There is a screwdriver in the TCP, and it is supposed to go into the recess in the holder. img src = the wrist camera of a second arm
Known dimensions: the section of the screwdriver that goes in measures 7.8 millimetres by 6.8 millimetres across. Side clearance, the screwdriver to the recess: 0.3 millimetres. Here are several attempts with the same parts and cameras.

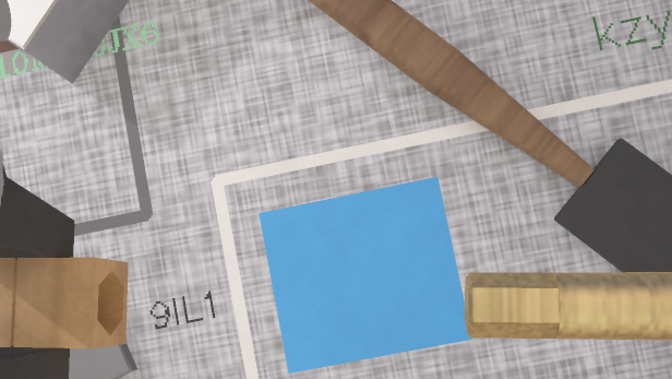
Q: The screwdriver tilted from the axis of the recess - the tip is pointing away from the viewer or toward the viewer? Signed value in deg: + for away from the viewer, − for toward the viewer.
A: 0

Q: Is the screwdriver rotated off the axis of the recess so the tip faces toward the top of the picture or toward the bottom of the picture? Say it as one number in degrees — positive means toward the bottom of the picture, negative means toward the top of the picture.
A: 0

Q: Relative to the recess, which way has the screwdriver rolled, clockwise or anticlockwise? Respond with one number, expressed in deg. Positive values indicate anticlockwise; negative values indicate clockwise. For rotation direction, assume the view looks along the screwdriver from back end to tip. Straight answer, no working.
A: 0

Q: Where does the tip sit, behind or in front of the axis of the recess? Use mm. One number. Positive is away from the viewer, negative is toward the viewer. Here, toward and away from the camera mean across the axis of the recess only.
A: 0.0

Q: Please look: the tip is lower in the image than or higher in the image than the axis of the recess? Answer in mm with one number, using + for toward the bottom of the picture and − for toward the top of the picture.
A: 0.0
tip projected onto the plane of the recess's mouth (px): [111, 302]
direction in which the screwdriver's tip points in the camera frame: [-0.99, 0.01, 0.15]

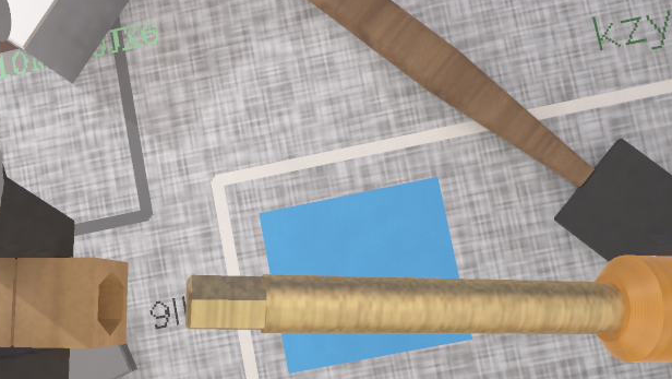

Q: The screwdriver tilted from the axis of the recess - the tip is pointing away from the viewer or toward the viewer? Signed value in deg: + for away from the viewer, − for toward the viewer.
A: -21

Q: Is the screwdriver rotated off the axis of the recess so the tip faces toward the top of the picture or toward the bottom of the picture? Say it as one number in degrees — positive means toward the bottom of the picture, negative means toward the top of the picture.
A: 0

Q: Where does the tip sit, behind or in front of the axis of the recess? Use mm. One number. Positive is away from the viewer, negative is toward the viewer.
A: 1.8

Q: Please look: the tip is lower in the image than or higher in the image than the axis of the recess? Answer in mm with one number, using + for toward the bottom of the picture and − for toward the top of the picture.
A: -0.1
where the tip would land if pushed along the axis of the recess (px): [117, 302]
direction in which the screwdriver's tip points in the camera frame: [-0.98, -0.03, -0.21]

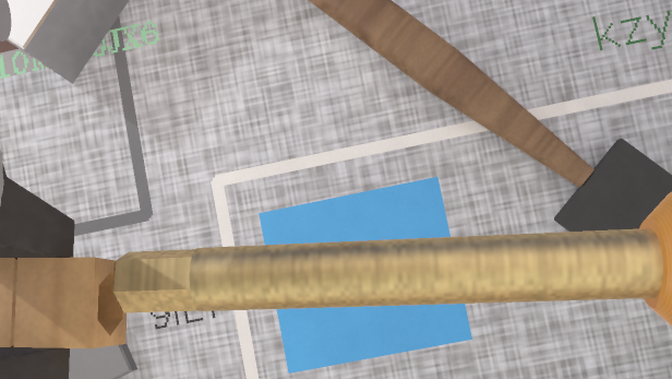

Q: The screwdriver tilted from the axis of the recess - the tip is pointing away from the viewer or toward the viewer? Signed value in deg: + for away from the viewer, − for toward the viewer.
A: 0

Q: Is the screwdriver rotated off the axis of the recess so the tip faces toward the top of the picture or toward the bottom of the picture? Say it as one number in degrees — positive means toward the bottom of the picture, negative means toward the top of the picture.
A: 2

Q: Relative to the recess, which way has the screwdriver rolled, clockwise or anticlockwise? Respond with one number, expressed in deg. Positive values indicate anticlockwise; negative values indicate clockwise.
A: -11

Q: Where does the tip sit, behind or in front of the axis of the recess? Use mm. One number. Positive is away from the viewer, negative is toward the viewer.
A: -3.2

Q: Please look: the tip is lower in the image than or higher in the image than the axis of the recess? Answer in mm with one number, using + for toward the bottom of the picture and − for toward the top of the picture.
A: -2.6
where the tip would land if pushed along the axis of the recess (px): [100, 282]
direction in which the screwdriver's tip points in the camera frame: [-0.99, 0.04, 0.15]

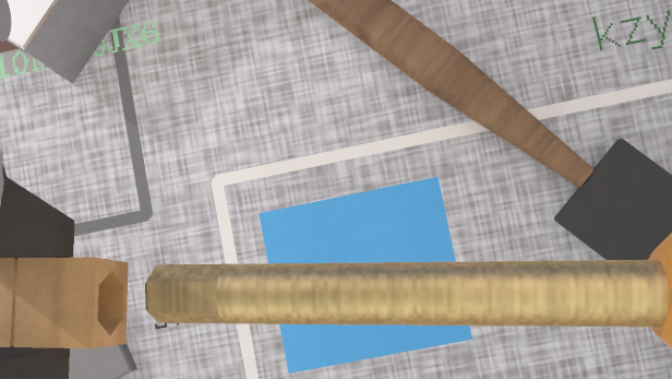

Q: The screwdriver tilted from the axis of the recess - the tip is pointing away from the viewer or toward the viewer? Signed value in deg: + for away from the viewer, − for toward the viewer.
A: 2

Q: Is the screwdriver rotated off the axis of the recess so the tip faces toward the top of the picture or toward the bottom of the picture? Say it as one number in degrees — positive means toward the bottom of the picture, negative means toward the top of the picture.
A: 0

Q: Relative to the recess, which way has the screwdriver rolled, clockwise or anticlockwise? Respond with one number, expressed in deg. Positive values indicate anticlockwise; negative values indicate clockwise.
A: 8

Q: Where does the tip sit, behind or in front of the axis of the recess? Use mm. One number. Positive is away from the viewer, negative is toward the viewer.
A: 3.1

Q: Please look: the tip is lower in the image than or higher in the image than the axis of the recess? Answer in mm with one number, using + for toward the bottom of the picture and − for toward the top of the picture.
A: -1.2
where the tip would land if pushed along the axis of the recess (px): [121, 293]
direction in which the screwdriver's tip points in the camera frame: [-0.98, 0.02, 0.19]

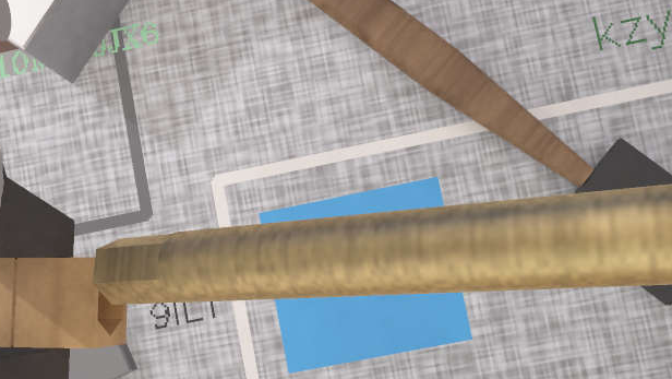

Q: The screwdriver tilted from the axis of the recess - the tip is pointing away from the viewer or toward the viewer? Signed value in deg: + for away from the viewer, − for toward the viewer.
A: 19

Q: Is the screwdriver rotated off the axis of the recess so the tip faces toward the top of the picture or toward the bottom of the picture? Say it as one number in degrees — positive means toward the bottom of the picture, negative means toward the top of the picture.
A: 2

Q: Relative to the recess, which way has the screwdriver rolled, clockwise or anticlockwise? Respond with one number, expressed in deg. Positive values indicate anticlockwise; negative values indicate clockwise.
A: -8

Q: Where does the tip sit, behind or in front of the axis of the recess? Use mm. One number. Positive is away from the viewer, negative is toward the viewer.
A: -8.9

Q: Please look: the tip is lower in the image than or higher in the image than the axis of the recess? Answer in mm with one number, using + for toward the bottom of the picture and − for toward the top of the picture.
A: -3.8
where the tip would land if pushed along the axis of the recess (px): [79, 271]
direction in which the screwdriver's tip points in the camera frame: [-0.89, 0.07, 0.46]

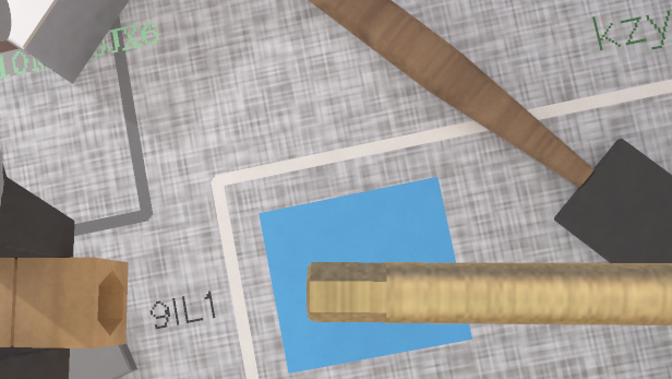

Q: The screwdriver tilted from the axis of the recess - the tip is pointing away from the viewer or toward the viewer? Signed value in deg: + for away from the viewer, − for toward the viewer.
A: -5

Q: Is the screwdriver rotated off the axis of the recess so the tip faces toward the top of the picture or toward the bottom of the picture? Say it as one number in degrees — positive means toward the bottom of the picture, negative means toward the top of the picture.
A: 0

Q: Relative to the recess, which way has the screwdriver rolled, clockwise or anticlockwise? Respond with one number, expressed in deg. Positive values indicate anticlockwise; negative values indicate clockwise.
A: 11

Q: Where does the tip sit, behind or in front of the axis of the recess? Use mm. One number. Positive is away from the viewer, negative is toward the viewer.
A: 3.4

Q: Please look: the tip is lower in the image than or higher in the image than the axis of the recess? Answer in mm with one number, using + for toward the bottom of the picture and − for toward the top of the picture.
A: -1.5
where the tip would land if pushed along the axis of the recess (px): [122, 291]
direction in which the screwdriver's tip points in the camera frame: [-1.00, 0.00, 0.06]

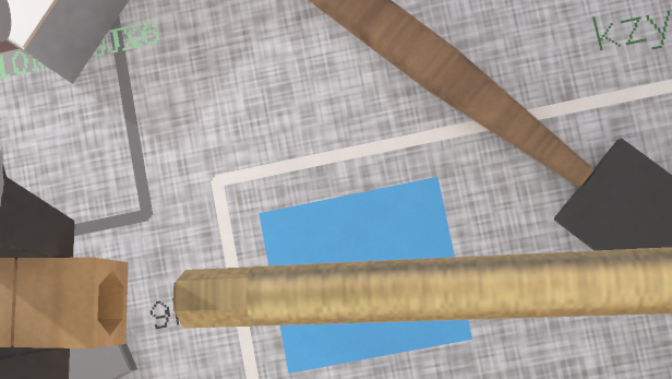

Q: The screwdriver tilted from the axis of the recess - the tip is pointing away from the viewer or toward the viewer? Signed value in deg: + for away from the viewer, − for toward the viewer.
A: 2

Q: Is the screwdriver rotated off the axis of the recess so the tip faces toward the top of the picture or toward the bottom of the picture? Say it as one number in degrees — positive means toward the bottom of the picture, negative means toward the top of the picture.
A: 2

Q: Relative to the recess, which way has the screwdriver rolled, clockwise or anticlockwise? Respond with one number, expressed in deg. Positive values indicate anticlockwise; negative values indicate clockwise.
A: -5

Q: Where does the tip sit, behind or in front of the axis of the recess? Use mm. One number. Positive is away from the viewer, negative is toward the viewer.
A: 3.4

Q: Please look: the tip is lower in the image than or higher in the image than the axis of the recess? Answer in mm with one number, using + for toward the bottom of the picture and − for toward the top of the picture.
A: -0.6
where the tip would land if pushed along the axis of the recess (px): [122, 298]
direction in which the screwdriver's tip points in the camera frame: [-0.98, 0.05, 0.17]

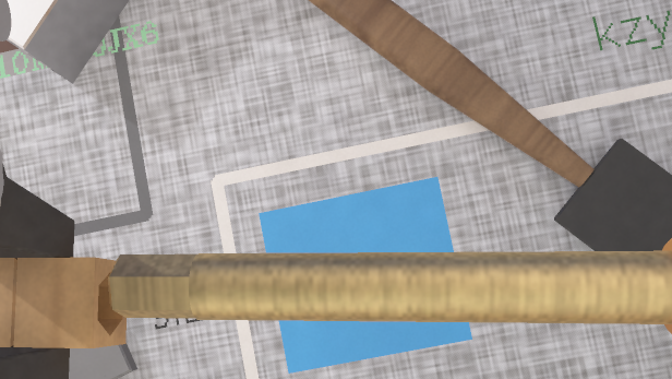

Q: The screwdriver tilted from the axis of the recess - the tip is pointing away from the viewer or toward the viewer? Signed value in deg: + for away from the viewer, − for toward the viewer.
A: 0

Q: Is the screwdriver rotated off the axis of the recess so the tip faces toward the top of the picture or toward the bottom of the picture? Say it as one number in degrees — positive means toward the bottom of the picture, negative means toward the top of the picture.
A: 0

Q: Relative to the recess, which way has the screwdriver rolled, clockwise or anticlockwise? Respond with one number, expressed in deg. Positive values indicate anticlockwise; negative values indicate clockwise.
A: 16

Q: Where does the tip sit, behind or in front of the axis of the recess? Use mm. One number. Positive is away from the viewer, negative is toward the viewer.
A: -6.4

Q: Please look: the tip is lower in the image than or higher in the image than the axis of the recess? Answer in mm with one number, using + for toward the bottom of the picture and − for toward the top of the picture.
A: -2.1
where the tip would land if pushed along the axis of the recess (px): [88, 286]
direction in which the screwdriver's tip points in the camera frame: [-0.99, 0.01, 0.15]
